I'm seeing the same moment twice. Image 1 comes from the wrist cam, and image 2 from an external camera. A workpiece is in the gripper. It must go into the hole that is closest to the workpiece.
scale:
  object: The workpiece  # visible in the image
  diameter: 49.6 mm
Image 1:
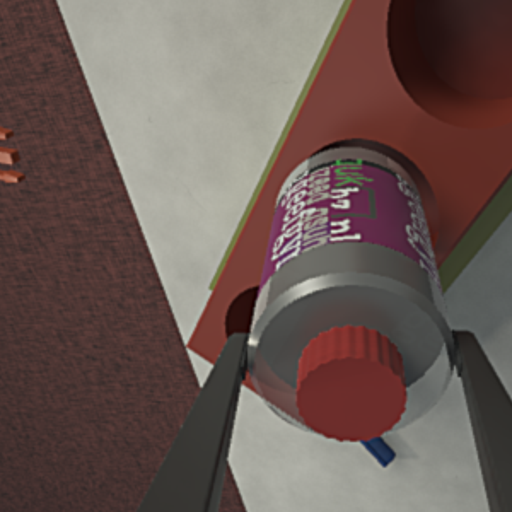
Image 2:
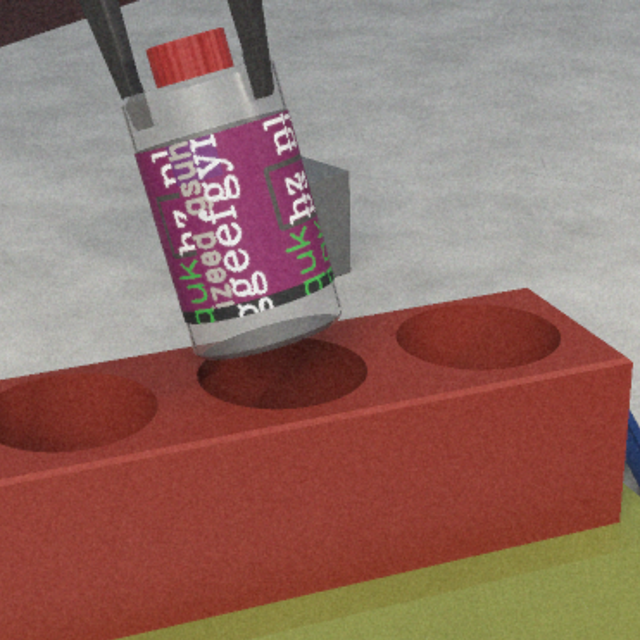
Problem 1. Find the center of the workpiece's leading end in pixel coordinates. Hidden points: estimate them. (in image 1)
[348, 218]

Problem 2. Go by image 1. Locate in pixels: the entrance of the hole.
[362, 217]

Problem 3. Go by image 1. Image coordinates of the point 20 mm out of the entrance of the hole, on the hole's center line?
[344, 240]

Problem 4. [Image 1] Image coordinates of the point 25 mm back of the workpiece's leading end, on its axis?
[349, 252]

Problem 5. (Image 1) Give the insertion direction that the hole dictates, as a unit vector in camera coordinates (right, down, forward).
[0.34, -0.56, 0.75]

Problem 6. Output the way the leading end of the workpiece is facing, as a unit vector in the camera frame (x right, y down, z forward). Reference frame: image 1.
[0.02, -0.60, 0.80]

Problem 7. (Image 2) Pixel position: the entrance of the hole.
[282, 371]

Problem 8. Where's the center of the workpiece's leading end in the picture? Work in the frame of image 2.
[270, 336]

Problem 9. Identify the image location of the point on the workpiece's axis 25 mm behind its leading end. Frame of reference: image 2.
[248, 261]

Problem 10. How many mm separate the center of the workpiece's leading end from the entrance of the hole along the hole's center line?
14 mm

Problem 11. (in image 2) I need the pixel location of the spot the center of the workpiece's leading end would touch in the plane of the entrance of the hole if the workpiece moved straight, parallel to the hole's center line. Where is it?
[271, 377]

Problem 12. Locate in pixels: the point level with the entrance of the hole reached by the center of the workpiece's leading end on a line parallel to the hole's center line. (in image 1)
[361, 202]

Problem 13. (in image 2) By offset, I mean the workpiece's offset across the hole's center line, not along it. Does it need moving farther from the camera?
Yes.

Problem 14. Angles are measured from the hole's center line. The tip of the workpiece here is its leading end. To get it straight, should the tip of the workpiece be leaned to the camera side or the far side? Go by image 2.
Lean it 13° to the far side.

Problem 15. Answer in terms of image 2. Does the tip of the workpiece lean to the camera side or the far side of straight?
It leans to the camera side, by 13°.

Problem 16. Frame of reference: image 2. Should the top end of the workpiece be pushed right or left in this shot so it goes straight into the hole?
Right.

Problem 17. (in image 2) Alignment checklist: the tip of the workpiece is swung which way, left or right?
right
